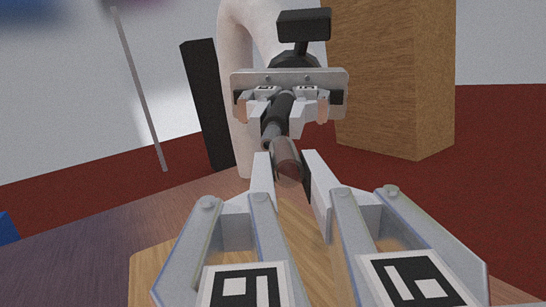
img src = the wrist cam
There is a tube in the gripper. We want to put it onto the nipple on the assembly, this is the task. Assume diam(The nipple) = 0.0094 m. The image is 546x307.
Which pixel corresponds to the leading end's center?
(281, 147)
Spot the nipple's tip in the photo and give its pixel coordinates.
(267, 145)
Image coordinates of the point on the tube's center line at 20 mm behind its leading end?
(286, 163)
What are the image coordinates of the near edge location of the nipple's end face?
(269, 138)
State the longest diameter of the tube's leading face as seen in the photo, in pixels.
26
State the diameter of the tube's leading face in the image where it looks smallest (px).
24
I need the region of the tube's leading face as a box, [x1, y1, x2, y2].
[268, 135, 294, 159]
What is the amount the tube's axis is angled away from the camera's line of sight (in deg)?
20.8
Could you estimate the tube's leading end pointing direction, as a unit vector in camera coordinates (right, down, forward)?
[-0.08, -0.37, 0.93]
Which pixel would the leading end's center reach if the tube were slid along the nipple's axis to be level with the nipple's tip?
(282, 146)
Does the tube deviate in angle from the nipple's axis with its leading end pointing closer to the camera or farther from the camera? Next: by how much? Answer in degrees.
4.7° farther
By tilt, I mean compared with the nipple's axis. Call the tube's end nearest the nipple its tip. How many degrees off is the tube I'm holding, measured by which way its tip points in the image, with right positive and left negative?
-10.2°
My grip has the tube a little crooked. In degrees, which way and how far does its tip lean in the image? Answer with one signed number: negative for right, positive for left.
10.2°
